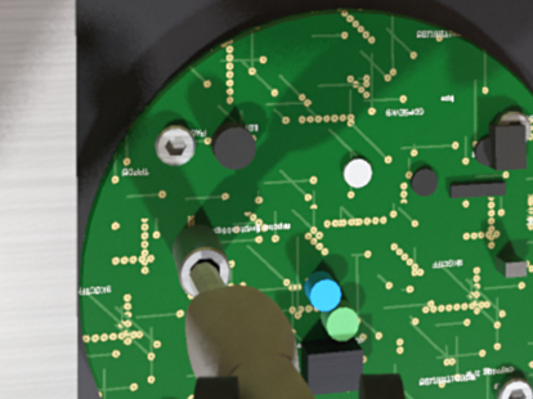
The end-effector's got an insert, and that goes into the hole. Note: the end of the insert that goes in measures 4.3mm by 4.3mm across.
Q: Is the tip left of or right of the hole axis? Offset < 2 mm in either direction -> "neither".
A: neither
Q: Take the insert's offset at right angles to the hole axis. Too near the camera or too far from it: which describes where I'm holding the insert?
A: Too near the camera.
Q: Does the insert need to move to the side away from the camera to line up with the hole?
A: Yes
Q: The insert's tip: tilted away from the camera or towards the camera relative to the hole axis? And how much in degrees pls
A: Towards, 5 deg
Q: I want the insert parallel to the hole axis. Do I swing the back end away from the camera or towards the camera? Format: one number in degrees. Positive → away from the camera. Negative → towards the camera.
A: -5
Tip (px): [202, 276]
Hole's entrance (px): [205, 273]
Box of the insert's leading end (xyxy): [188, 262, 216, 290]
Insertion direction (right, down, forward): [-0.22, 0.01, 0.98]
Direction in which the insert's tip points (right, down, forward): [-0.31, -0.05, 0.95]
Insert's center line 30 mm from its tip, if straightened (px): [226, 349]
